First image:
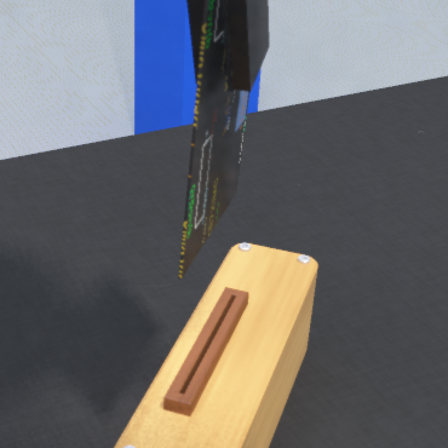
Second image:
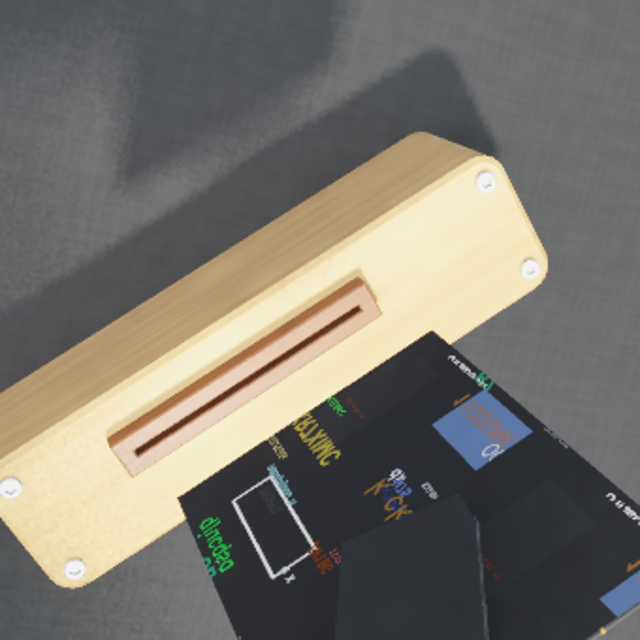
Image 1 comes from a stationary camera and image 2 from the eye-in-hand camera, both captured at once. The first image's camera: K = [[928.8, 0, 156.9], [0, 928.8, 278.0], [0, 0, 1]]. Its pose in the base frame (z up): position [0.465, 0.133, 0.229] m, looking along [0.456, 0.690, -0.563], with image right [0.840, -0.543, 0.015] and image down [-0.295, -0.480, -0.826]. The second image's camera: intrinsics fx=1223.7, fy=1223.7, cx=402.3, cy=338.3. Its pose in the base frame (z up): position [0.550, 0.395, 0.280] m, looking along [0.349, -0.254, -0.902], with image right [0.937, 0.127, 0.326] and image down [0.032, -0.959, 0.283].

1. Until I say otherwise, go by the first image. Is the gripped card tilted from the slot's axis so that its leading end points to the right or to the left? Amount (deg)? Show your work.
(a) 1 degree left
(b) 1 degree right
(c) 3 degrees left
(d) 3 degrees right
Leading end at x=209, y=232
30 mm back along its center line: x=219, y=143
If it were straight, that would be at x=214, y=142
The difference has a component of 5.4 px to the right
At about 3.52 px/mm, that's 5.4 / 3.52 = 1.5 mm
Its tail end leans asin(1.5 / 30) = 3° that way, so its leading end points to the left
=> c
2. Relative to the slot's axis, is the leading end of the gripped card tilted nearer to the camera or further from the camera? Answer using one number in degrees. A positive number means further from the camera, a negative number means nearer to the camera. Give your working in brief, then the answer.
Leading end at x=209, y=232
30 mm back along its center line: x=219, y=143
If it were straight, that would be at x=214, y=142
The difference has a component of 0.6 px nearer to the camera
At about 1.55 px/mm, that's 0.6 / 1.55 = 0.4 mm
Its tail end leans asin(0.4 / 30) = 1° that way, so its leading end points further from the camera
=> 1
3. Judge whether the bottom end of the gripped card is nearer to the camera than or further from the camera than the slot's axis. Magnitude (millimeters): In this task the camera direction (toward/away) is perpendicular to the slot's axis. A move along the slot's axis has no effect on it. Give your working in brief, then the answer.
The first image: leading end at x=209, y=232, slot at x=209, y=340
The second image: leading end at x=307, y=413, slot at x=249, y=379
Let g be the gap along the axis, d the offset away from the first image's camera, and s the offset to the right in the first image
s ≈ -1.9 mm
In the first image it looks 32.3 mm out along the axis: 0.79 g + 0.61 d = 32.3
In the second image it looks 5.0 mm across the axis (right is positive): 0.97 d + 0.26 s = 5.0
Solving: g = 36.5 mm, d = 5.7 mm
=> Further, 5.7 mm
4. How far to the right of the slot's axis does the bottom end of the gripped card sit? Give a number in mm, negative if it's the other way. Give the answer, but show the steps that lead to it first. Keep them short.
Leading end at x=209, y=232, slot at x=209, y=340
Gap along the axis ≈ 36.5 mm
Pushed straight in, it lands at x=204, y=328
Its miss has a component of 6.0 px to the left
Scale that way ≈ 3.11 px/mm
Offset = 6.0 / 3.11 = 1.9 mm
=> -1.9
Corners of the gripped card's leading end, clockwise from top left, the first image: x=232, y=194, x=235, y=195, x=183, y=277, x=180, y=276
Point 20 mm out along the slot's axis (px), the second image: x=272, y=412
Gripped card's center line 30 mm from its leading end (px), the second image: x=361, y=486
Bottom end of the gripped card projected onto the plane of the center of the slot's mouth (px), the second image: x=261, y=353
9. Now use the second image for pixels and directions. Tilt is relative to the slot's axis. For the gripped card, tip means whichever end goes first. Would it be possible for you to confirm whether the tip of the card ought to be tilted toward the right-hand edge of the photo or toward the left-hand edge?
It ought to be tilted toward the right-hand edge.
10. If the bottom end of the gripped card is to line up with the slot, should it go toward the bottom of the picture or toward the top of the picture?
Down
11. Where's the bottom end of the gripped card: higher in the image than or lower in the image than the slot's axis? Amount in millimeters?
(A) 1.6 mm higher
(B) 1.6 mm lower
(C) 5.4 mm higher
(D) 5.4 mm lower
C
